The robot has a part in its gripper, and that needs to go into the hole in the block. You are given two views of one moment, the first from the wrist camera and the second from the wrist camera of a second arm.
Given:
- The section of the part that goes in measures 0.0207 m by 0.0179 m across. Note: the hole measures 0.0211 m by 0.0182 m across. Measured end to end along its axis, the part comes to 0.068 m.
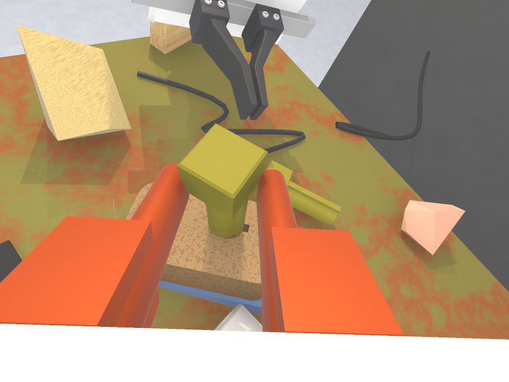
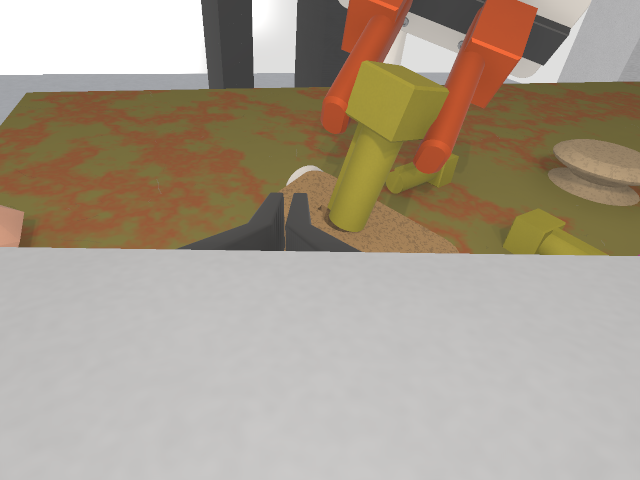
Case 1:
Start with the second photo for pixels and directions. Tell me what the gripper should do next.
Tilt the part's back end 5.8° towards the camera, pivoting on its tip. Turn it 19.6° counterclockwise, as seen from its back end. Move the part 2.9 mm left. Then guide it straight in.
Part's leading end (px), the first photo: [223, 223]
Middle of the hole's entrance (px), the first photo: [228, 224]
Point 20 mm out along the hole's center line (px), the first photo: [229, 207]
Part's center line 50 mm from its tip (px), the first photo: [223, 180]
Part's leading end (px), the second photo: [346, 220]
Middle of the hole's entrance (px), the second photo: [340, 219]
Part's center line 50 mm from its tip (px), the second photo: [388, 120]
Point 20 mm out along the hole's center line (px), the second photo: [354, 185]
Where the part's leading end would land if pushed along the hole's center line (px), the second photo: [346, 221]
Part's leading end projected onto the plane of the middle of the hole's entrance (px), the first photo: [223, 223]
